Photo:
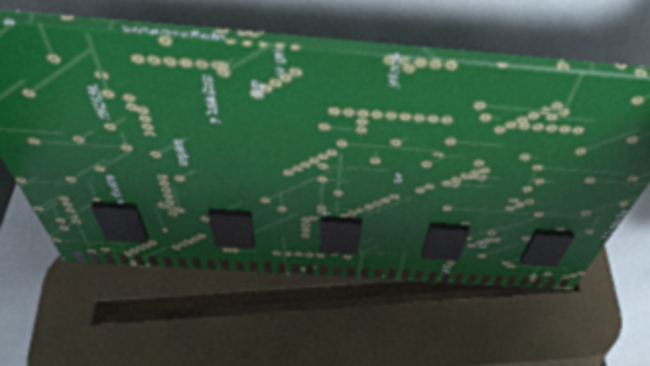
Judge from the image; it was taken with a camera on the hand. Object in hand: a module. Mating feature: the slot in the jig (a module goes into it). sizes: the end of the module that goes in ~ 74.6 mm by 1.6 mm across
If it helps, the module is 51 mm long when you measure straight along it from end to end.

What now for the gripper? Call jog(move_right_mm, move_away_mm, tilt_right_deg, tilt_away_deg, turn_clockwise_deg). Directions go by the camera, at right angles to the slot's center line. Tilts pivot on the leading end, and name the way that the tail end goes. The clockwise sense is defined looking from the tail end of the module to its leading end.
jog(1.3, -0.2, -6, 1, -5)
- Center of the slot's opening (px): x=340, y=295
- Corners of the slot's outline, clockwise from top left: x=94, y=301, x=575, y=268, x=579, y=290, x=90, y=324
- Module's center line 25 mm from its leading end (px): x=333, y=186
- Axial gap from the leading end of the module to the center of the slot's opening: 9.4 mm
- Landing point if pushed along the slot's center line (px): x=332, y=296
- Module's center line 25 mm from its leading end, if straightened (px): x=312, y=186
